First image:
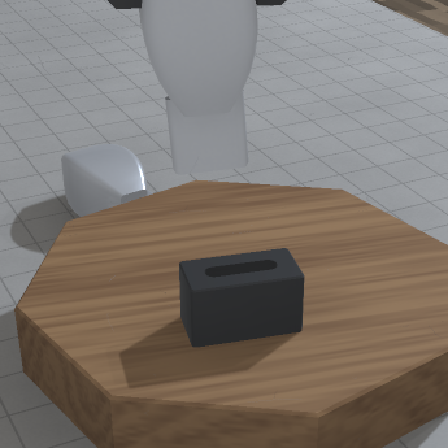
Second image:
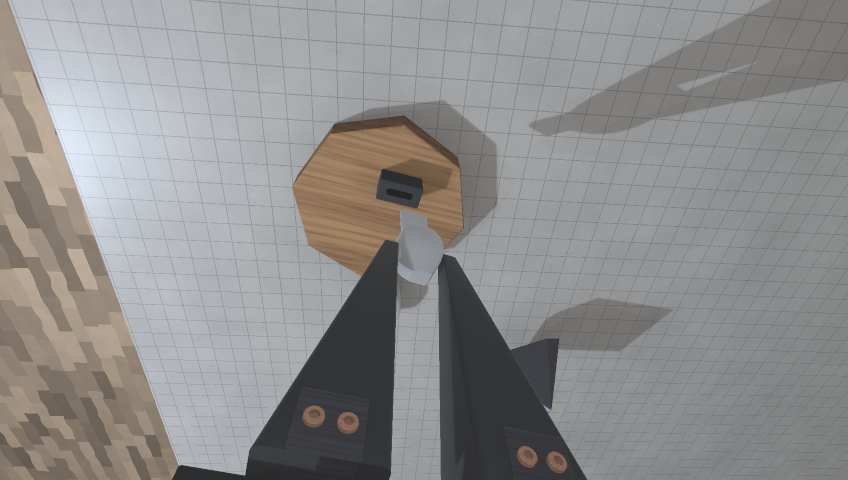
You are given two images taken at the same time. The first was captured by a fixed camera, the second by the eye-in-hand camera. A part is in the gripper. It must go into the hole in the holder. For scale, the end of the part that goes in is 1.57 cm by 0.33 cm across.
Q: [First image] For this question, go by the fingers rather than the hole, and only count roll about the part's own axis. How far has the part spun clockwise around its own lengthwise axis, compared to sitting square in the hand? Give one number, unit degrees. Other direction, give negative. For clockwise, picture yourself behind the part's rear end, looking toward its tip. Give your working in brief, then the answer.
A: Across its tip, its midline runs from (175, 172) to (246, 164)
Square in the fingers, that would run from (176, 174) to (245, 162)
So it's rolled about 7° clockwise
Final answer: 7

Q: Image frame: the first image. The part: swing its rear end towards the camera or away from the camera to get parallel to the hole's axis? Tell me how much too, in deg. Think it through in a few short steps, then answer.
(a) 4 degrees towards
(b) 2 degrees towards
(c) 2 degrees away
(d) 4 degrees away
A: If it were straight, the part would be seen about 65° from end-on
It's seen about 69° from end-on
Its rear end leans 69 - 65 = 4° away from the camera, so its tip points towards the camera
Final answer: a

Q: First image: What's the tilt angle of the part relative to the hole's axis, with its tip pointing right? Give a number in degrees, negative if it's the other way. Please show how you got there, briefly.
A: Tip at (211, 168)
30 mm back along its center line: (197, 21)
If it were straight, that would be at (209, 24)
The difference has a component of 11.9 px left
At about 5.24 px/mm, that's 11.9 / 5.24 = 2.3 mm
Its rear end leans asin(2.3 / 30) = 4° that way, so its tip points right
Final answer: 4

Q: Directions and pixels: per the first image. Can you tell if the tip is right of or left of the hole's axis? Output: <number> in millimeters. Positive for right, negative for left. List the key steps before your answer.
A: Tip at (211, 168), hole at (241, 268)
Gap along the axis ≈ 26.4 mm
Pushed straight in, it lands at (212, 277)
Its miss has a component of 28.3 px left
Scale that way ≈ 4.5 px/mm
Offset = 28.3 / 4.5 = 6.3 mm
Final answer: -6.3

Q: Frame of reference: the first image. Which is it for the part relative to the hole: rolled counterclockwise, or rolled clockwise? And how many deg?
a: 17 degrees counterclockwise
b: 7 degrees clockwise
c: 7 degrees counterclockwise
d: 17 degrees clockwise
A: b

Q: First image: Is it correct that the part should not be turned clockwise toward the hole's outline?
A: Yes

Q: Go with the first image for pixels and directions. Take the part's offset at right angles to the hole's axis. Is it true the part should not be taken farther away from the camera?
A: No

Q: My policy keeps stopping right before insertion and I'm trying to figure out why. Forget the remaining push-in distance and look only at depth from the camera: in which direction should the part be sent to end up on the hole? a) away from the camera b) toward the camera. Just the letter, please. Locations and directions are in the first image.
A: a
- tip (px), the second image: (413, 215)
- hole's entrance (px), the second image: (399, 194)
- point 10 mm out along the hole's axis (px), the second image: (399, 202)
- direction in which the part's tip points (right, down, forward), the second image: [-0.07, -0.61, 0.79]
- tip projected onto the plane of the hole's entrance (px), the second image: (412, 193)

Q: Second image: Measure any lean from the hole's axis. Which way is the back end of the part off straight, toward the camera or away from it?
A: Away from the camera, by 5°.

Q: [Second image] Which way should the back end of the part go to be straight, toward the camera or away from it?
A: Toward the camera, by 5°.
